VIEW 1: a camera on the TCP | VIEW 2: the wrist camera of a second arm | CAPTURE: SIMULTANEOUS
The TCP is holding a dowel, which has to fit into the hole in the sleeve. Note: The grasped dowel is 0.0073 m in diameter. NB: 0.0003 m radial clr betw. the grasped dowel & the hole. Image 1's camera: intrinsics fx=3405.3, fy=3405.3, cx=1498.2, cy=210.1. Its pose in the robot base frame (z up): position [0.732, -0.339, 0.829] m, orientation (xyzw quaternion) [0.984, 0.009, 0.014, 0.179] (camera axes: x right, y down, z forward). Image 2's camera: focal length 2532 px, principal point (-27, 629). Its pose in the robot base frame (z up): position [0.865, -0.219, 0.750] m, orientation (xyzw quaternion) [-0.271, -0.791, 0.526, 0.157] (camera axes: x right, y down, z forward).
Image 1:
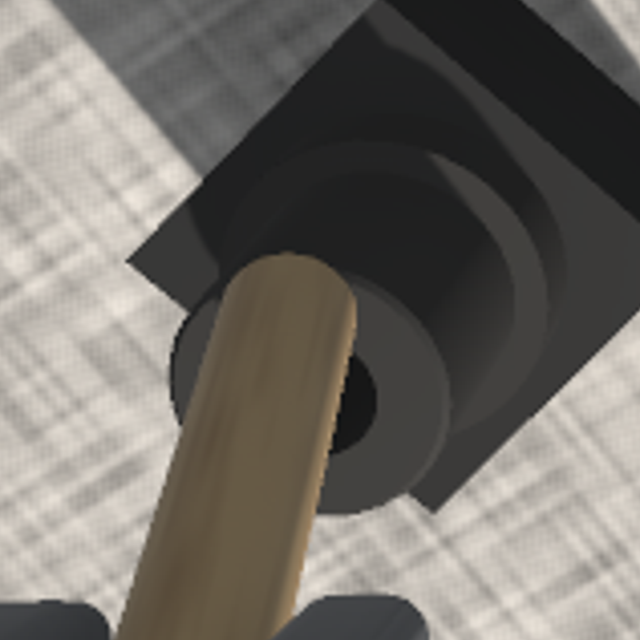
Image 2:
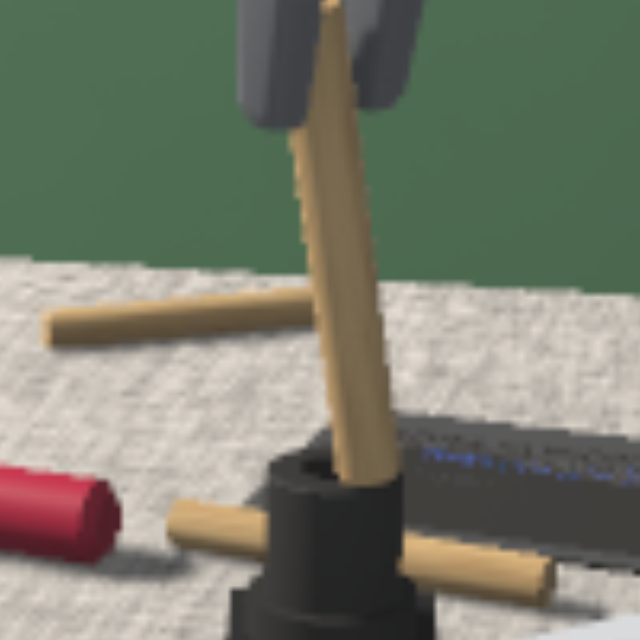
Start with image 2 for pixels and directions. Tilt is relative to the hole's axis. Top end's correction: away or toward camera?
away
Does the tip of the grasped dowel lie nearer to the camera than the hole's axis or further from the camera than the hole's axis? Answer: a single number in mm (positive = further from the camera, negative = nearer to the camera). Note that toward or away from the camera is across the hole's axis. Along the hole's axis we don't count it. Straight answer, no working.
-3.7
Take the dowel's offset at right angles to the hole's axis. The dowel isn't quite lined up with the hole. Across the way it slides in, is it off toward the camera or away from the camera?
toward
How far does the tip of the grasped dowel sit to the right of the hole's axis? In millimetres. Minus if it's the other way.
+4.0
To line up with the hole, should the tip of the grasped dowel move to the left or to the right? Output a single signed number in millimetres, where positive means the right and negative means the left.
-4.0
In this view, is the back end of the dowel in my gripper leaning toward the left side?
Yes
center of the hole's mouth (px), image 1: (307, 394)
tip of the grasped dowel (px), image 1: (289, 311)
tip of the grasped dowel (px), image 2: (369, 472)
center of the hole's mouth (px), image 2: (334, 467)
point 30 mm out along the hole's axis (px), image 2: (340, 214)
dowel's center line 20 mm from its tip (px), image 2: (348, 314)
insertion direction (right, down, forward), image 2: [0.04, 0.92, 0.40]
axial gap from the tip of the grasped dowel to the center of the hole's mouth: 0.8 mm
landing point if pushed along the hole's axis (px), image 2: (369, 479)
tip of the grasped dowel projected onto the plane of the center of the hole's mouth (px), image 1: (294, 306)
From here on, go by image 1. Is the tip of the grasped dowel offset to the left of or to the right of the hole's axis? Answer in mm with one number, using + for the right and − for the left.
-0.1
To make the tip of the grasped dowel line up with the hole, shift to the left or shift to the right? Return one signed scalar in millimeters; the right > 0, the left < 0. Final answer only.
+0.1
